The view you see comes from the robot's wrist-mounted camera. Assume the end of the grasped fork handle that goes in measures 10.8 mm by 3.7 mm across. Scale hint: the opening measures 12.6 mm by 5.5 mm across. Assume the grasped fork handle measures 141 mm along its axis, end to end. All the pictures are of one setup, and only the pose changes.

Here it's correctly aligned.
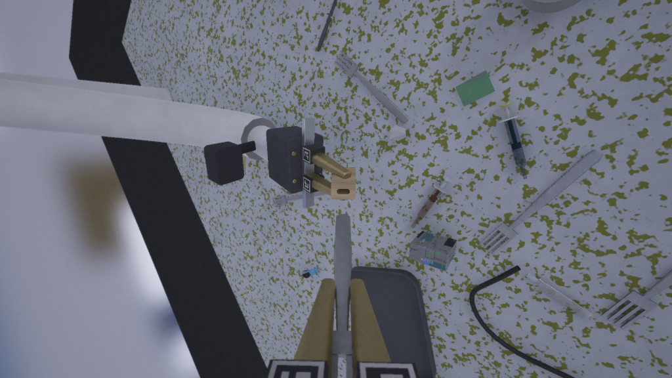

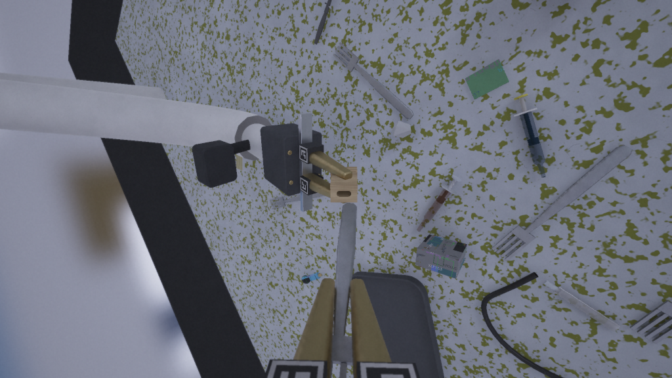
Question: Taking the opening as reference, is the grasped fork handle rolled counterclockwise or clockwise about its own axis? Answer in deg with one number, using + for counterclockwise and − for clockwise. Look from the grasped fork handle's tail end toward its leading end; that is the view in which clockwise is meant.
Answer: -1

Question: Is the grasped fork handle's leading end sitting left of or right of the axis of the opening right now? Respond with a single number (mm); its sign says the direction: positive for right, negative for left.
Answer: 5

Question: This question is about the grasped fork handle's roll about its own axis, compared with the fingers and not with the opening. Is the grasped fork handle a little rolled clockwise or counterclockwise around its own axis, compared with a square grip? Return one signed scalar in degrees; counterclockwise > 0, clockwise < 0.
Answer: 0

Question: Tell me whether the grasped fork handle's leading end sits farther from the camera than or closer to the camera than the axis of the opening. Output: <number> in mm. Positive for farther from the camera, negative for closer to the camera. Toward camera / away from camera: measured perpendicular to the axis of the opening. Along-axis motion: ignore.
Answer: -2

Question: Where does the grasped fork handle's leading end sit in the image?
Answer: x=349, y=204

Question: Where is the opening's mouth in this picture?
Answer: x=343, y=193

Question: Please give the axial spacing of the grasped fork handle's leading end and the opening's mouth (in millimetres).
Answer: 26

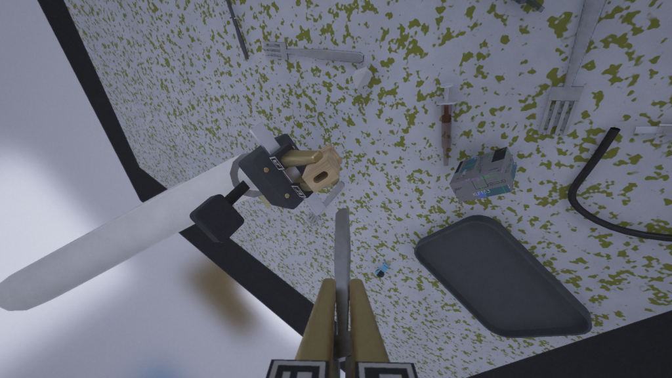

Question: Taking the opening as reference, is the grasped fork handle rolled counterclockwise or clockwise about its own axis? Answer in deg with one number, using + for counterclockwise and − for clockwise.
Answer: -9

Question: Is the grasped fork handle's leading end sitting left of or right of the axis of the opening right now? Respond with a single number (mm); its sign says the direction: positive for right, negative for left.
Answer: 19

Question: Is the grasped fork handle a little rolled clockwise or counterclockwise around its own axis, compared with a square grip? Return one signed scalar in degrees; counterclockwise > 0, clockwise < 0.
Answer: 26

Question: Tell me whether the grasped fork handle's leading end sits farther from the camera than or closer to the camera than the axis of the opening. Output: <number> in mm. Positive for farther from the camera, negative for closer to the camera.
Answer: 23

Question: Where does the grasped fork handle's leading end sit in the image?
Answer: x=342, y=210

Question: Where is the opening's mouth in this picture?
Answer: x=320, y=177

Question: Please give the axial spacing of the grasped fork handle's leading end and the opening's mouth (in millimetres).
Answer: 5

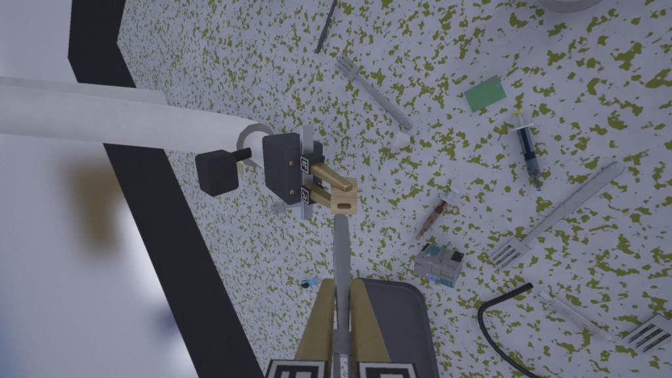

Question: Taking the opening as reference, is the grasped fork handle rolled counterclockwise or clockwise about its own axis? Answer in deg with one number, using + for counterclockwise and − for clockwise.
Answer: -9

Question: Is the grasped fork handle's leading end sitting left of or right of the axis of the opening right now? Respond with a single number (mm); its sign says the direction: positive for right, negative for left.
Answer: -2

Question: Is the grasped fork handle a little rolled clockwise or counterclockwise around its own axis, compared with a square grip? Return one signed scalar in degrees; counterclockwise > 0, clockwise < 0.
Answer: -9

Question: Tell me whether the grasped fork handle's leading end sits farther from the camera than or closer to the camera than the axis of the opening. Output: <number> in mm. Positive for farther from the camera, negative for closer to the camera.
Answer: -5

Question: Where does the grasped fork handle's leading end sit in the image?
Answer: x=341, y=215

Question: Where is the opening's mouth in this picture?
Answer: x=344, y=206

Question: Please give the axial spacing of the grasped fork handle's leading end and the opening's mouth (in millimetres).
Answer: 26

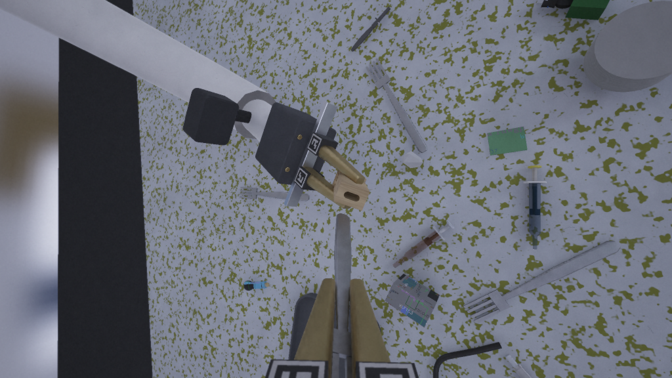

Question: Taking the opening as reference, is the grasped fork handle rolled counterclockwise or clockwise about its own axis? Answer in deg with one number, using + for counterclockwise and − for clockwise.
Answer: 3

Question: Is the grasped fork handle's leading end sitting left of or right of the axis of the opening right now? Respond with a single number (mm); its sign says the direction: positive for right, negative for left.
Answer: -9

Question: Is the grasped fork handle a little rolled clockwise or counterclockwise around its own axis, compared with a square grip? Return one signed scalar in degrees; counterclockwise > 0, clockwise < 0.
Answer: -18

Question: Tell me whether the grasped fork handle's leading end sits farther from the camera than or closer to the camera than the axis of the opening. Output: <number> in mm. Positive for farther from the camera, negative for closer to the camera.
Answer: 14

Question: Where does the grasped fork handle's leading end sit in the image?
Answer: x=343, y=215

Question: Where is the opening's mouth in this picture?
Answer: x=351, y=196

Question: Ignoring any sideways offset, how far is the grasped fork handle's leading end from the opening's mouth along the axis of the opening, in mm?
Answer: Can't tell exactly at this size: roughly 0 to 17 mm. A closer look would settle it.

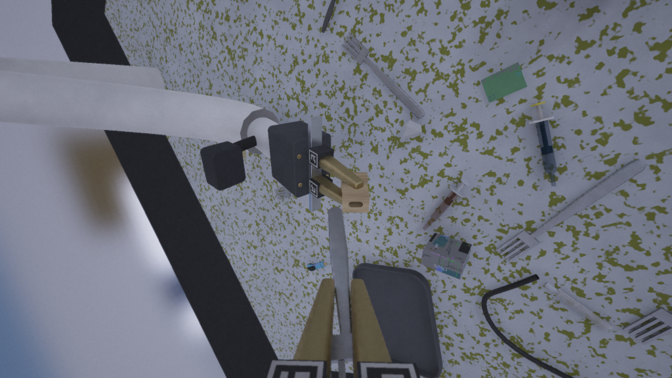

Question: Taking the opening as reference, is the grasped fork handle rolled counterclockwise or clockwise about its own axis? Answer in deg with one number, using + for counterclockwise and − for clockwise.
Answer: 5

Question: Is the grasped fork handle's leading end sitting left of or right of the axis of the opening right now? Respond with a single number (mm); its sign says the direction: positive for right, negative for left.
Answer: -17

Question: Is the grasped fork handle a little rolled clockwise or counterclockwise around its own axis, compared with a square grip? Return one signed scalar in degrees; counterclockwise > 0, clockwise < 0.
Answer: 5

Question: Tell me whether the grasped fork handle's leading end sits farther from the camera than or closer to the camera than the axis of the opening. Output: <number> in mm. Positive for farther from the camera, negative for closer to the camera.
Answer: -11

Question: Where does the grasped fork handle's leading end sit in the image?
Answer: x=334, y=208

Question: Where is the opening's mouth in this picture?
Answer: x=355, y=204

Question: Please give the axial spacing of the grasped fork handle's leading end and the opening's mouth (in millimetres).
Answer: 24

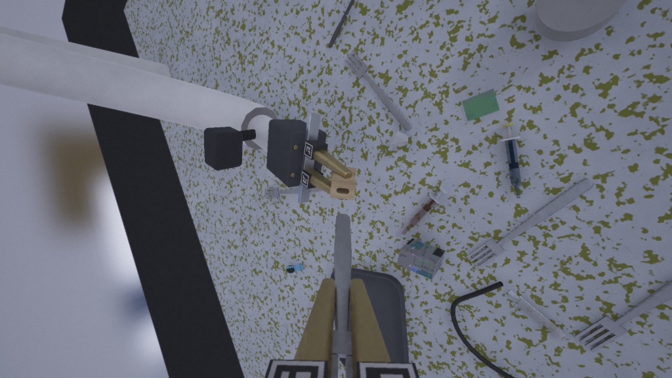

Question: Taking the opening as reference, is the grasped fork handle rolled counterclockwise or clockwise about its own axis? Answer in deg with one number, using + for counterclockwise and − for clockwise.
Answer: 0

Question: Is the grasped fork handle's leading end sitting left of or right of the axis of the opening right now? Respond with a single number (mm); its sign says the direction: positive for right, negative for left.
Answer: 0

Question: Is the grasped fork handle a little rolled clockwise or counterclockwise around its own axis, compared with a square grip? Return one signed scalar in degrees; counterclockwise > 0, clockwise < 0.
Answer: -7

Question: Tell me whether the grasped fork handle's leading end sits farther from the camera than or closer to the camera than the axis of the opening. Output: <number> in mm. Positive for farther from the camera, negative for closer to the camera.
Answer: 1

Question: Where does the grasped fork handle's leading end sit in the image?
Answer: x=343, y=215

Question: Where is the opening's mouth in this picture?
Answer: x=342, y=191

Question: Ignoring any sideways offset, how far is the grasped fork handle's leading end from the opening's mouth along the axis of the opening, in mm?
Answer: Can't tell exactly at this size: roughly 43 to 69 mm. A closer look would settle it.

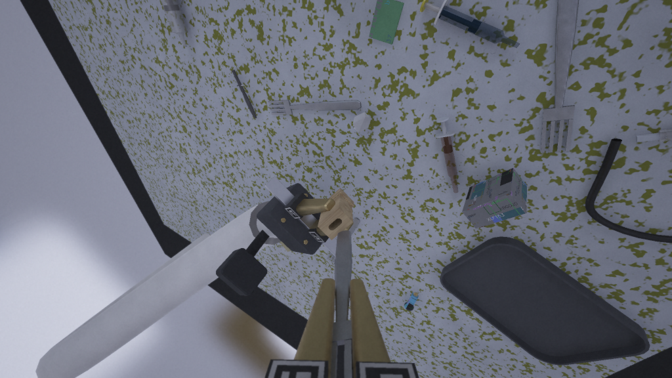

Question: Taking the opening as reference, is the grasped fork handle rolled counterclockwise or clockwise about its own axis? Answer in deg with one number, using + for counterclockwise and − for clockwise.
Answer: -31

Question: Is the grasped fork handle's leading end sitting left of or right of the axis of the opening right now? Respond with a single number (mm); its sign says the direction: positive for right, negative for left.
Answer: 7

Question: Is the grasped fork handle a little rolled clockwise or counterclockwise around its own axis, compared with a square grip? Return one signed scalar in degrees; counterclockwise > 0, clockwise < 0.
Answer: 12

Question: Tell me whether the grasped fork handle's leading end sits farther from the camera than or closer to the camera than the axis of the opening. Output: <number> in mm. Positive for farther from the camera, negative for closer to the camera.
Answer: 6

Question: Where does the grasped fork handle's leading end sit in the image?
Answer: x=344, y=232

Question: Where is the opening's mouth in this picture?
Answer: x=335, y=224

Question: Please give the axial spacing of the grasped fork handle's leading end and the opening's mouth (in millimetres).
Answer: 0
